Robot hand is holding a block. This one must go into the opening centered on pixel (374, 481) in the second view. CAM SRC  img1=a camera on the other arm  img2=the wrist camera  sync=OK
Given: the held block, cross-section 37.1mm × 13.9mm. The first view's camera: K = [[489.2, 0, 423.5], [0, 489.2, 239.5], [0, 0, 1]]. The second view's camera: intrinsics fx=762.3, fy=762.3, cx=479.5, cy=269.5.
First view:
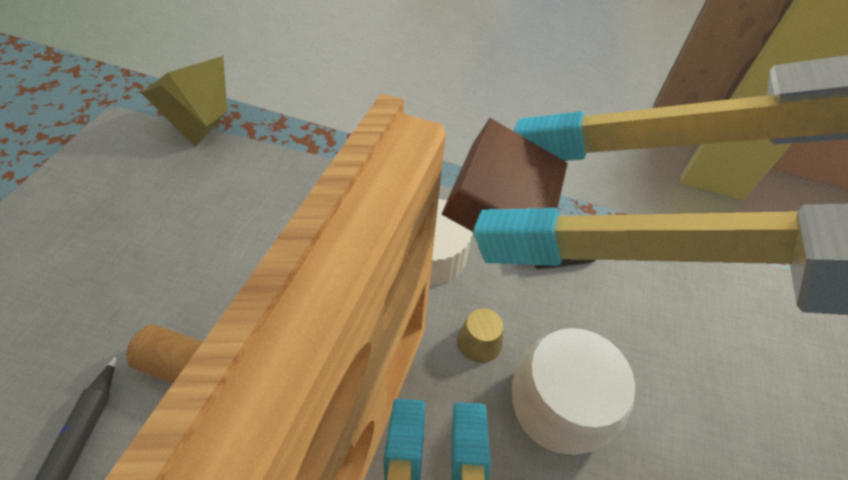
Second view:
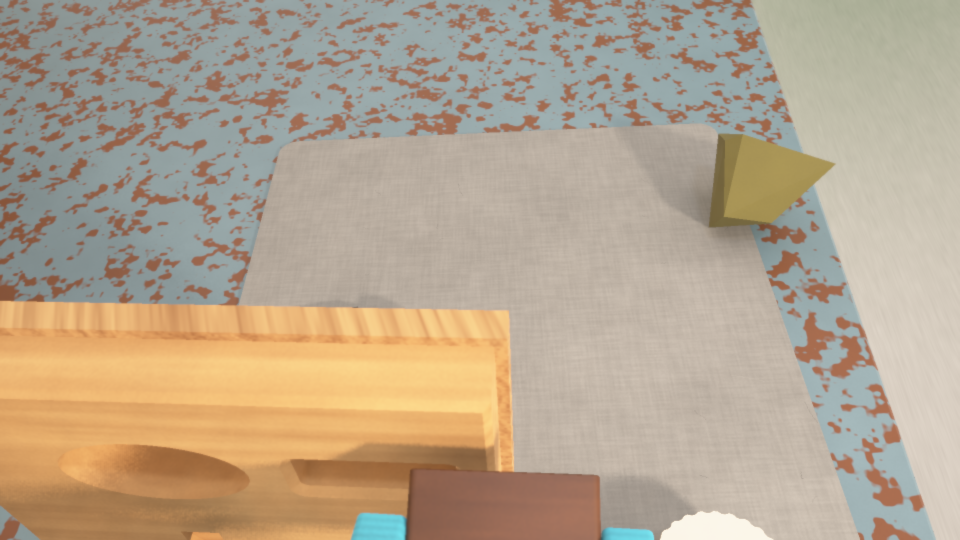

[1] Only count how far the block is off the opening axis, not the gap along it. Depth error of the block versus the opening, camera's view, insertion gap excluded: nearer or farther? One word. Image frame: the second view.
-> nearer
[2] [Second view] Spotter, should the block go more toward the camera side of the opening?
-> No
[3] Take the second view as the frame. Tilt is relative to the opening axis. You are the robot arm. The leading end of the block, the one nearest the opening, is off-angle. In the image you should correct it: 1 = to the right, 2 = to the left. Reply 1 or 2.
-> 1
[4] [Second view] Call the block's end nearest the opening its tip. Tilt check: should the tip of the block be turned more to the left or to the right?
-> right
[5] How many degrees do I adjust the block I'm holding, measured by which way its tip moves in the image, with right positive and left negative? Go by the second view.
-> 3°
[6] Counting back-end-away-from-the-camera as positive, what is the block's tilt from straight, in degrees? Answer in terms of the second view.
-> 19 degrees
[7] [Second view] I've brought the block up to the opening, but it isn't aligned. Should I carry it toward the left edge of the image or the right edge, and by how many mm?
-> The left edge, 27.6 mm
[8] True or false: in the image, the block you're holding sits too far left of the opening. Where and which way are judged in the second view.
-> False
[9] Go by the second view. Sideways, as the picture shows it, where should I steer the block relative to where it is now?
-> Further left
